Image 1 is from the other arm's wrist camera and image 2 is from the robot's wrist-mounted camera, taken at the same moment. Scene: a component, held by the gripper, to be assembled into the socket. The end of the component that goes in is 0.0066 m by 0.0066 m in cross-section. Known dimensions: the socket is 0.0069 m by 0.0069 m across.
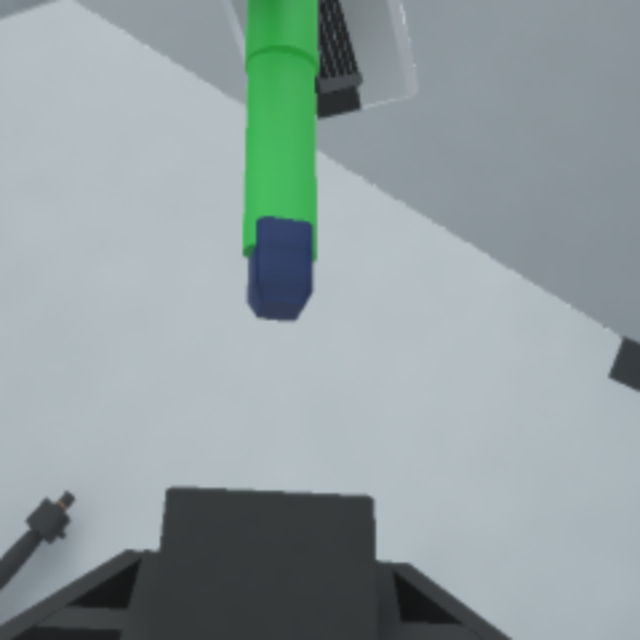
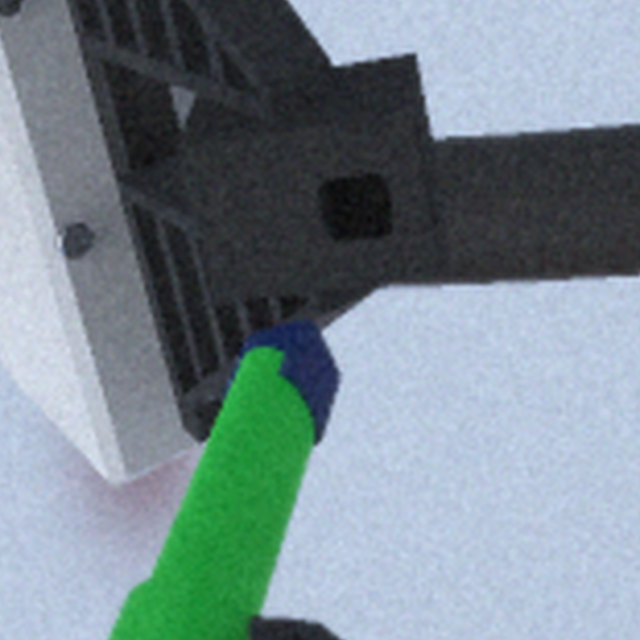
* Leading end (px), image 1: (279, 311)
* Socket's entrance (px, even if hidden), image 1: (269, 551)
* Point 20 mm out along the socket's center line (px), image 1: (278, 370)
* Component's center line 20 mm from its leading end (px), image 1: (280, 162)
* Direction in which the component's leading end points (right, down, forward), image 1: [0.00, 0.85, -0.52]
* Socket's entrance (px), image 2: (356, 207)
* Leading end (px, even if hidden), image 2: (296, 349)
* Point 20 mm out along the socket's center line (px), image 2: (346, 312)
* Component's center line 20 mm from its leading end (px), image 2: (243, 494)
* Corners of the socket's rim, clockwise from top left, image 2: (314, 181), (384, 171), (398, 234), (328, 243)
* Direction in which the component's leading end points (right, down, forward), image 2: [0.26, -0.33, 0.91]
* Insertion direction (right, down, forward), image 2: [0.15, -0.35, 0.92]
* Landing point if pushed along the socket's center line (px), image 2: (317, 212)
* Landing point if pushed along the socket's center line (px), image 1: (268, 537)
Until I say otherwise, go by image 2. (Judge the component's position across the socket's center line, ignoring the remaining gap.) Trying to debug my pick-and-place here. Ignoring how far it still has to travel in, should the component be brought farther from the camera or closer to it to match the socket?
Closer
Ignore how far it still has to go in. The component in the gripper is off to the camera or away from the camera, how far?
Away from the camera, 1.0 mm.
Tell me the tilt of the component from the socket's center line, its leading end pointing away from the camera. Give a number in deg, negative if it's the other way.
0
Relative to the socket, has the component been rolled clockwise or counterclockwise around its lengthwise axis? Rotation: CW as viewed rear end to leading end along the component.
Counterclockwise
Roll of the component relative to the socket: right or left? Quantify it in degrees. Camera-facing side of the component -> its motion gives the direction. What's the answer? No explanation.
13 deg left
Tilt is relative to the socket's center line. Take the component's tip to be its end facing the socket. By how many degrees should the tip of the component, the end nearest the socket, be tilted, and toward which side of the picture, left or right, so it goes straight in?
6° to the left
